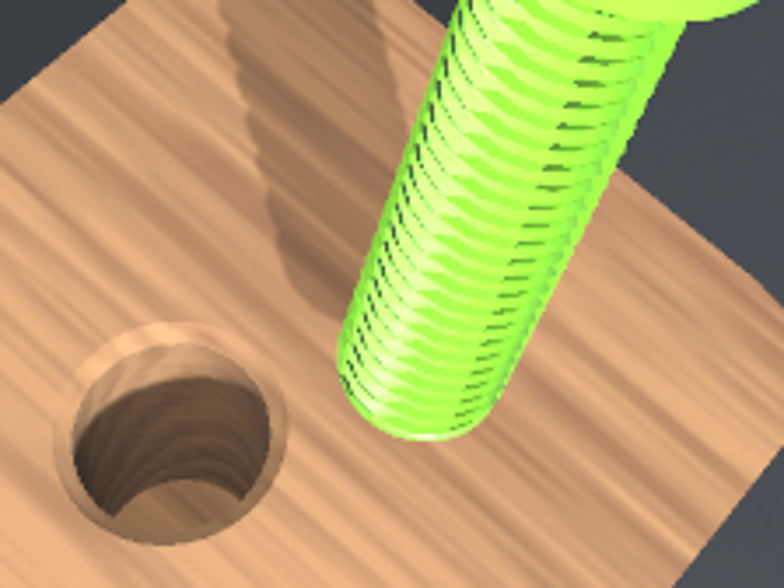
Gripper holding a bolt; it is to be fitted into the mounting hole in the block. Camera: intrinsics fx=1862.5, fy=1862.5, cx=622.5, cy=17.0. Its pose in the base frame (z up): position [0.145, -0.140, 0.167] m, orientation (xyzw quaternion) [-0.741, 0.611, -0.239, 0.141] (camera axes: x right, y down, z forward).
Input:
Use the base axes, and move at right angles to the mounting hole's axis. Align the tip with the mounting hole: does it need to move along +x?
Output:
No
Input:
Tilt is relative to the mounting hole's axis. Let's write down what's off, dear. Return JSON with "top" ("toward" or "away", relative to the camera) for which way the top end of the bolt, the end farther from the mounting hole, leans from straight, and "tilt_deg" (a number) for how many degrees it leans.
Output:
{"top": "away", "tilt_deg": 10}
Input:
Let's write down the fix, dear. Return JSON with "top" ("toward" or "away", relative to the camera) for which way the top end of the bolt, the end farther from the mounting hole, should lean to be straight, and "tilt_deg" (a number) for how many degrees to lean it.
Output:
{"top": "toward", "tilt_deg": 10}
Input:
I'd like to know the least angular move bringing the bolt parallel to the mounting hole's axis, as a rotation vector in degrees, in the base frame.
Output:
[-5, -11, 0]
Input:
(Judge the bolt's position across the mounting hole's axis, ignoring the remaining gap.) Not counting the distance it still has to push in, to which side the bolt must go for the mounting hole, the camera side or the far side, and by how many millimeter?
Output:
To the camera side, 4 mm.
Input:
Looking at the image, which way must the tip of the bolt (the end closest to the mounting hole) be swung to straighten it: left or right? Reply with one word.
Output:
right
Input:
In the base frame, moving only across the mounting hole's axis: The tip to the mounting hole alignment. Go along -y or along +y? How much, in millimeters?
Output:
+y, 16 mm
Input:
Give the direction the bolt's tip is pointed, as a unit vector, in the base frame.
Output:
[-0.19, 0.09, -0.98]
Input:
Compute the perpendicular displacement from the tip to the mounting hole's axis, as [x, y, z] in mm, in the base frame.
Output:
[-5.9, 15.8, 0.0]
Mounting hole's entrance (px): (171, 430)
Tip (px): (419, 367)
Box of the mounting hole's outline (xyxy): [71, 338, 270, 527]
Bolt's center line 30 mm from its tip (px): (528, 110)
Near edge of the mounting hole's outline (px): (158, 527)
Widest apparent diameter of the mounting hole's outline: 203 px
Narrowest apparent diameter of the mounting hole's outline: 186 px
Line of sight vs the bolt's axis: 32 degrees
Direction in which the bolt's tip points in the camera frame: [-0.29, 0.63, 0.72]
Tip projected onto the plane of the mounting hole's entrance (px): (412, 394)
